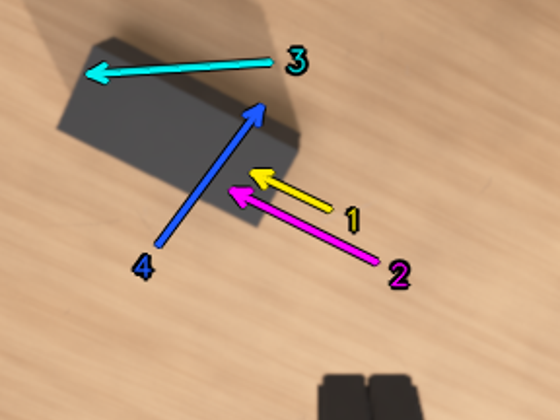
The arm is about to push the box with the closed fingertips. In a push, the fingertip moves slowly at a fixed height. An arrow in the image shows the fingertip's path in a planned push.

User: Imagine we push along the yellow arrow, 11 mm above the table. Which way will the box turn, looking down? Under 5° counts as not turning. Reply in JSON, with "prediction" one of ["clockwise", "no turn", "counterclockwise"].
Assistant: {"prediction": "no turn"}
